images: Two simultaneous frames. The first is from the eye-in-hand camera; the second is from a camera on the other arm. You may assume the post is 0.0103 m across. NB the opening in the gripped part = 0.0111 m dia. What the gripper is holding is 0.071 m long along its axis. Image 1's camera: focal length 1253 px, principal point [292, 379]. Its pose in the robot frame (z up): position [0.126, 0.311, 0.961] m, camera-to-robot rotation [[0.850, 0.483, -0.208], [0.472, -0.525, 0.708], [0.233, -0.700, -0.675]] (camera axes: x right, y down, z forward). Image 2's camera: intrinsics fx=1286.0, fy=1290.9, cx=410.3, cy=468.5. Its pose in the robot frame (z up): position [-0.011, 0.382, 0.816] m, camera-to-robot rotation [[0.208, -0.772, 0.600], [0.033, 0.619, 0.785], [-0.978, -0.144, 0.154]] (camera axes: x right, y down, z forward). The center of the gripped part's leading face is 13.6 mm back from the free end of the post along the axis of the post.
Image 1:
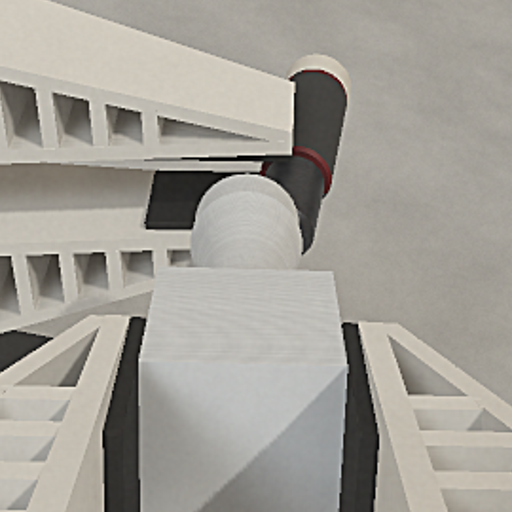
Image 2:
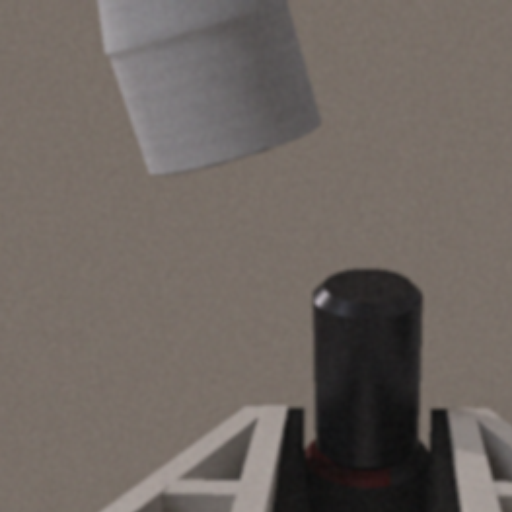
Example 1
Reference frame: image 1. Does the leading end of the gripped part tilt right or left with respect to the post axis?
left

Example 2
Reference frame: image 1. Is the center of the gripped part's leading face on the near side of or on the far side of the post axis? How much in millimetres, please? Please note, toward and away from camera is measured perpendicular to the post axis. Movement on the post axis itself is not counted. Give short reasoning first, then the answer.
Image 1: leading end at [246, 223], post at [281, 236]
Image 2: leading end at [236, 149], post at [367, 285]
Let g be the gap along the axis, d the offset away from image 1's camera, and s the offset to the right in image 1
s ≈ -5.6 mm
In image 1 it looks -0.6 mm out along the axis: 0.57 g + 0.82 d + 0.02 s = -0.6
In image 2 it looks 11.2 mm out along the axis: 0.92 g - 0.08 d + 0.38 s = 11.2
Solving: g = 13.6 mm, d = -10.1 mm
Answer: near side, 10.1 mm

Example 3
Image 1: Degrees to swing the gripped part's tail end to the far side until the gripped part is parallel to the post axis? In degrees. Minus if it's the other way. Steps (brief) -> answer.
If it were straight, the gripped part would be seen about 35° from end-on
It's seen about 18° from end-on
Its tail end leans 35 - 18 = 17° to the near side, so its leading end points to the far side
Answer: 17
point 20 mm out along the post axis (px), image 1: [263, 312]
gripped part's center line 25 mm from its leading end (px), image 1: [245, 283]
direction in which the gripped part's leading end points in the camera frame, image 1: [-0.02, -0.42, 0.91]
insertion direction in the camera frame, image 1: [0.13, -0.65, 0.75]
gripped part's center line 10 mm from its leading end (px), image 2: [198, 28]
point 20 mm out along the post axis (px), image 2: [368, 63]
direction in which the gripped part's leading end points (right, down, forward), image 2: [0.26, 0.89, 0.37]
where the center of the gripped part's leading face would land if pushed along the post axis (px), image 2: [243, 298]
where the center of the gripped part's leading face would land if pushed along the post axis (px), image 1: [260, 175]
